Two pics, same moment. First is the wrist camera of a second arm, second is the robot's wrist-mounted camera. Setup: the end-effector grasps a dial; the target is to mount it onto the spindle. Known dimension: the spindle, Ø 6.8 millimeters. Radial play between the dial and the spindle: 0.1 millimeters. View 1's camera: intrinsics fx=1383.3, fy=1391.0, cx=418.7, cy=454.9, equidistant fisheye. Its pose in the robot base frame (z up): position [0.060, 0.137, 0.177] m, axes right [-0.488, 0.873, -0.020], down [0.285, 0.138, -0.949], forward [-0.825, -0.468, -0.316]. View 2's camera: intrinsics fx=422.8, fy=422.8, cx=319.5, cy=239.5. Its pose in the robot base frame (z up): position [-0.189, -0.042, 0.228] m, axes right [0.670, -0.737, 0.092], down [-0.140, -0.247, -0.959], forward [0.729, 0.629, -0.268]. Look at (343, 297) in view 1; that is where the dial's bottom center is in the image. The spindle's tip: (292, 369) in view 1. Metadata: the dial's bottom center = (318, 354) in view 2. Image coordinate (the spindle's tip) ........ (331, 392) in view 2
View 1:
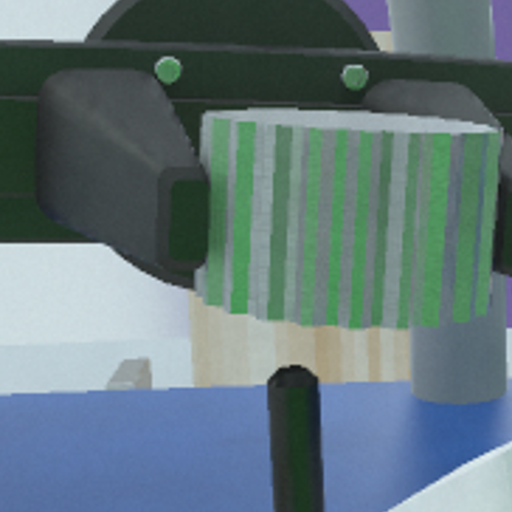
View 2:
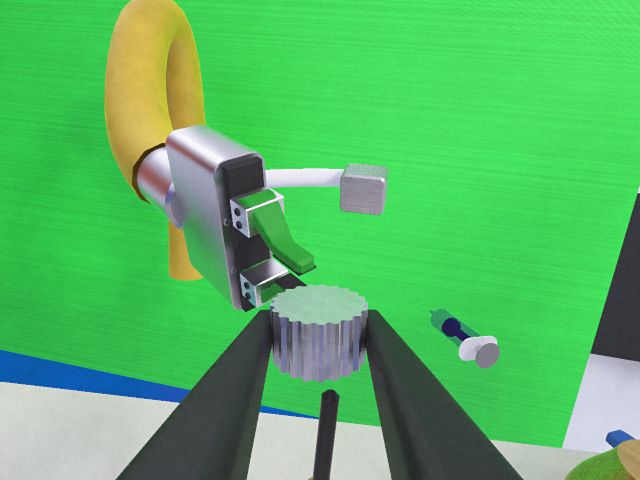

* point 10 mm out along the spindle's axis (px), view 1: (289, 291)
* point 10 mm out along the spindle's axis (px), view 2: (333, 368)
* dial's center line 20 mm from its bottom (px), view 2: (318, 306)
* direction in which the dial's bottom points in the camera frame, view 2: [-0.01, 0.96, 0.27]
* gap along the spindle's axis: 10.4 mm
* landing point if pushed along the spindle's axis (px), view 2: (316, 378)
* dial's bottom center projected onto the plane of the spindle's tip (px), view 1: (346, 381)

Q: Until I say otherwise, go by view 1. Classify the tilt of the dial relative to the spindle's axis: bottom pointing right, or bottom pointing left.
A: left

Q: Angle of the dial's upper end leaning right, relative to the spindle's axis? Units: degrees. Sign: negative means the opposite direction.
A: 5

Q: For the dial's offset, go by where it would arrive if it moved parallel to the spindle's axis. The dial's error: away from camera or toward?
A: Toward the camera.
